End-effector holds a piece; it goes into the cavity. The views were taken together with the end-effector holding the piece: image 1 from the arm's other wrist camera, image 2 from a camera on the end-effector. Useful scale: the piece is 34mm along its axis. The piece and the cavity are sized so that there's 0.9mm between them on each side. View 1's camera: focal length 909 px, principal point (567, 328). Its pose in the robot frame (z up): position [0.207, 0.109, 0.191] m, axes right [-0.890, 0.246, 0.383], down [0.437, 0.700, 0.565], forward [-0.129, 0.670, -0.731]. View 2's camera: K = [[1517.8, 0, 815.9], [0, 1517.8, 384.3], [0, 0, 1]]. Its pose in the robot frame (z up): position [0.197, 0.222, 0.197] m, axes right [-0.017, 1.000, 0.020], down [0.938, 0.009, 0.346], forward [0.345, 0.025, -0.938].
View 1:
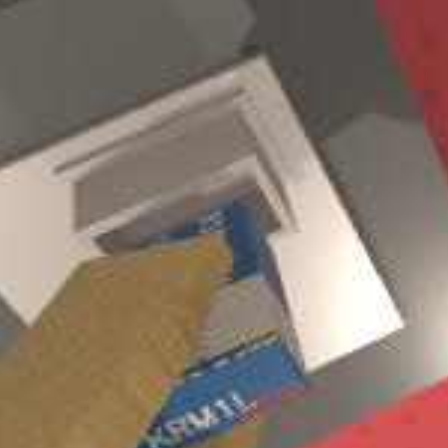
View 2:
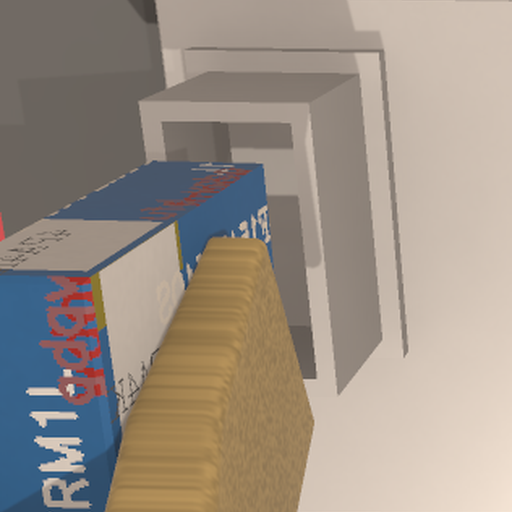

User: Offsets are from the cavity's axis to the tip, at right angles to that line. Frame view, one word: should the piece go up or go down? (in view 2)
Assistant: up
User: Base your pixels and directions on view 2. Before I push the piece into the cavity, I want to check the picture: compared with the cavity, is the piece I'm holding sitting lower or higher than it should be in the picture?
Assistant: lower
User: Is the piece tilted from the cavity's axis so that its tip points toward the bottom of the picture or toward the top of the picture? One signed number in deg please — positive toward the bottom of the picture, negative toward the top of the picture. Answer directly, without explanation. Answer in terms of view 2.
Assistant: -0.3
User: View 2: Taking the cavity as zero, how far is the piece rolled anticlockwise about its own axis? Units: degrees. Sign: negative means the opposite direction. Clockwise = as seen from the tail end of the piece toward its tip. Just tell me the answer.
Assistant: -0.6
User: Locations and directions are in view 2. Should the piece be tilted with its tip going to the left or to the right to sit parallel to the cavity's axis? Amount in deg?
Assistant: Left, 0.3 deg
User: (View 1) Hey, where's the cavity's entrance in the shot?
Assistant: (191, 233)
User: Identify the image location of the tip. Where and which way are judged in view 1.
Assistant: (185, 256)
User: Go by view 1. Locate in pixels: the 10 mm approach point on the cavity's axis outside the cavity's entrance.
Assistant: (197, 268)
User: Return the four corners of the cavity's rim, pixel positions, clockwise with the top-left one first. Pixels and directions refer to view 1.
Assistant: (91, 238), (248, 168), (283, 228), (136, 295)
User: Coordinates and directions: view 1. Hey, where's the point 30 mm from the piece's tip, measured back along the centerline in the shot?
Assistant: (203, 385)
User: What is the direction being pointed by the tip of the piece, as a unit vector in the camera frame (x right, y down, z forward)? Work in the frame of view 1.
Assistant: [-0.38, -0.56, 0.73]
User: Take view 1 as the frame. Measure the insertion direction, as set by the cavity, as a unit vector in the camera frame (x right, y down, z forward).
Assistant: [-0.38, -0.56, 0.73]
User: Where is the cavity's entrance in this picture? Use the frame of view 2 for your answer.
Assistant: (241, 254)
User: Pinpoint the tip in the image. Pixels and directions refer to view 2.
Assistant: (222, 286)
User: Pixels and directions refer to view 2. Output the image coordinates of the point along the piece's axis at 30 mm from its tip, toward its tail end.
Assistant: (66, 415)
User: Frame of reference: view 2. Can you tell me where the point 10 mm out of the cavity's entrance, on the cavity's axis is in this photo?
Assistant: (201, 286)
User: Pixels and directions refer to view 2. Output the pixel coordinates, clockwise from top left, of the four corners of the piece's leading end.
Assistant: (158, 164), (260, 167), (284, 400), (187, 398)
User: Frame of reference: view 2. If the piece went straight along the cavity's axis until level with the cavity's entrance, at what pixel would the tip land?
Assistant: (243, 268)
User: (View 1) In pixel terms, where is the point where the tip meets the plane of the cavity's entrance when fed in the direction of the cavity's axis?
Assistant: (183, 237)
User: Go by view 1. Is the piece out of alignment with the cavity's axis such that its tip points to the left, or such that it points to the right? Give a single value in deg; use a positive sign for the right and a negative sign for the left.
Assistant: 0.4
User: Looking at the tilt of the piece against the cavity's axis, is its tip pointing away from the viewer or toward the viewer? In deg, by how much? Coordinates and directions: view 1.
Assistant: Away, 0.1 deg
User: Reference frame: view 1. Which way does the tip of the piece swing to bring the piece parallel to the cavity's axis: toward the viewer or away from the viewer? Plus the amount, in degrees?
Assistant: Toward, 0.1 deg
